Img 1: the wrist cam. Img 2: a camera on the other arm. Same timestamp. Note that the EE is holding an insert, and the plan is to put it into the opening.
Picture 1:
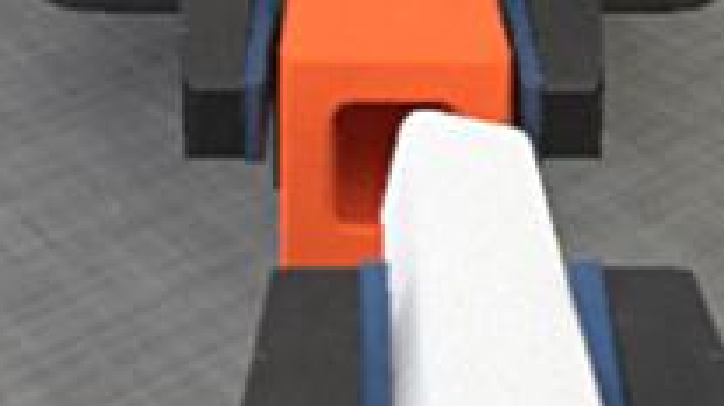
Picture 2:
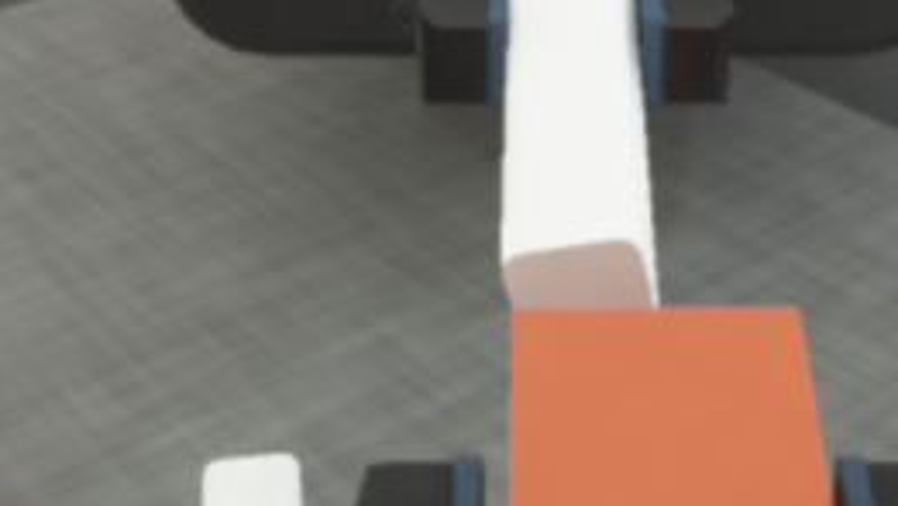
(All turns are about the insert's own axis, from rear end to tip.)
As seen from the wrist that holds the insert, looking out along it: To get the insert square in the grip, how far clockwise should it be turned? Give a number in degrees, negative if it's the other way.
-12
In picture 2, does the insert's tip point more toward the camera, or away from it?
toward
